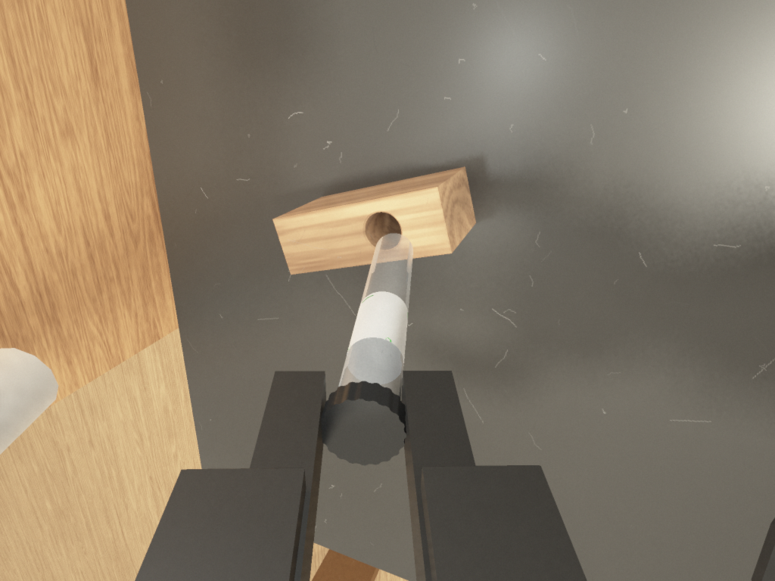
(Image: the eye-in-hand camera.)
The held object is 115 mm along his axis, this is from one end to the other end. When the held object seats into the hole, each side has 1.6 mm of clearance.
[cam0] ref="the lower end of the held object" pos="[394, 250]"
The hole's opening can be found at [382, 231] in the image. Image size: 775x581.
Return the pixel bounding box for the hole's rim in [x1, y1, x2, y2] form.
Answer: [364, 212, 400, 250]
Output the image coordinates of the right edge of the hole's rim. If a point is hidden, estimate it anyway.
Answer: [400, 233]
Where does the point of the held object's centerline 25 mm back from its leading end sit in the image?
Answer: [390, 273]
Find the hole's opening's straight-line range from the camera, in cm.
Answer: 25.1 cm
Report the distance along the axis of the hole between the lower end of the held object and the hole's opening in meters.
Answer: 0.0275 m
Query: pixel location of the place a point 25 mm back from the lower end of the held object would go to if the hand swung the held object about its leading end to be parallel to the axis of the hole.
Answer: [372, 269]
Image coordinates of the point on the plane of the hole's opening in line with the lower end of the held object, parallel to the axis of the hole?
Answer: [413, 233]
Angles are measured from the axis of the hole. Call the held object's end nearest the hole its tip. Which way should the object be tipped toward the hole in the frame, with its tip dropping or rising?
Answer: dropping
